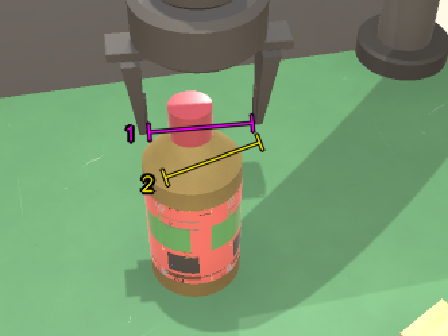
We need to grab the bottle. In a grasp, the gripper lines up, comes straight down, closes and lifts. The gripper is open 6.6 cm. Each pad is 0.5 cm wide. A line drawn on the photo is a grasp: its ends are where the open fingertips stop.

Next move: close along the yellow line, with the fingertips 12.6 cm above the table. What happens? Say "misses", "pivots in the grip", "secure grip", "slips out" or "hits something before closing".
misses
